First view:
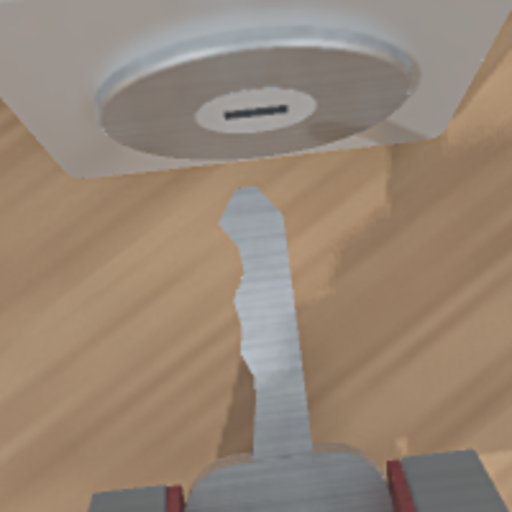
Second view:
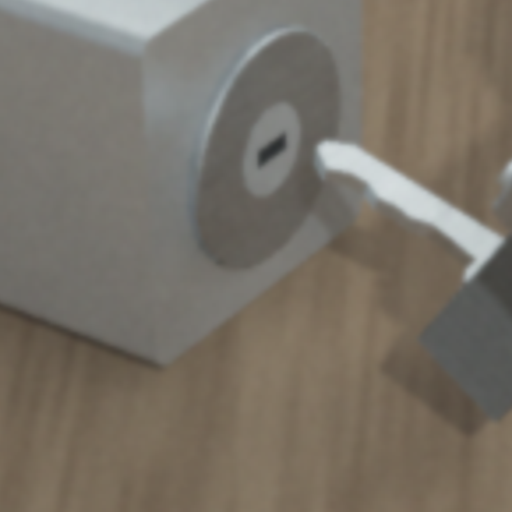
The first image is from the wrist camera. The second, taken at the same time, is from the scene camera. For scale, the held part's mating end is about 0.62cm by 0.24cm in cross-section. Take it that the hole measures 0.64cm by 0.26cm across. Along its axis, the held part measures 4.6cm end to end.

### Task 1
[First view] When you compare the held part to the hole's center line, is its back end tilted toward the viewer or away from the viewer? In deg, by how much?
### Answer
away, 16°
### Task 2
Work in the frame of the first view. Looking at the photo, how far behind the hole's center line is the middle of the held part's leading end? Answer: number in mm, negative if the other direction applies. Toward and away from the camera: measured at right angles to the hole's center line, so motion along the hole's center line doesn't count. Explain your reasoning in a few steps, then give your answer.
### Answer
The first view: tip at (246, 187), hole at (255, 112)
The second view: tip at (319, 152), hole at (271, 150)
Let g be the gap along the axis, d the offset away from the first view's camera, and s the offset to the right in the first view
s ≈ -1.8 mm
In the first view it looks 7.0 mm out along the axis: 0.94 g + 0.34 d = 7.0
In the second view it looks -1.7 mm across the axis (down is positive): 0.81 d - 0.58 s = -1.7
Solving: g = 8.7 mm, d = -3.4 mm
Answer: -3.4
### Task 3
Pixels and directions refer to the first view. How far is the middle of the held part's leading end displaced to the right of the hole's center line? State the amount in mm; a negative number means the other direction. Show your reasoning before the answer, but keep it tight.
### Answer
Tip at (246, 187), hole at (255, 112)
Gap along the axis ≈ 8.6 mm
Pushed straight in, it lands at (236, 102)
Its miss has a component of 18.2 px to the left
Scale that way ≈ 10.12 px/mm
Offset = 18.2 / 10.12 = 1.8 mm
Answer: -1.8
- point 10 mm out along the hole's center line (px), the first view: (267, 208)
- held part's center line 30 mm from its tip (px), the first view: (285, 494)
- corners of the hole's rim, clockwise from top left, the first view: (223, 111), (287, 104), (287, 112), (224, 120)
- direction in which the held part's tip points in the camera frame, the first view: [-0.13, -0.99, -0.07]
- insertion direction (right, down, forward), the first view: [-0.11, -0.97, 0.20]
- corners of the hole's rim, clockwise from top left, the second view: (256, 151), (286, 130), (286, 148), (257, 169)
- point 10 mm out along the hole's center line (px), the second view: (336, 172)
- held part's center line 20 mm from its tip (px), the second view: (449, 233)
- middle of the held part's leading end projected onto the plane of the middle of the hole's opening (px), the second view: (262, 132)
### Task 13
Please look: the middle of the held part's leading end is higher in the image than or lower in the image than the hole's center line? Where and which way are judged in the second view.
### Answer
higher
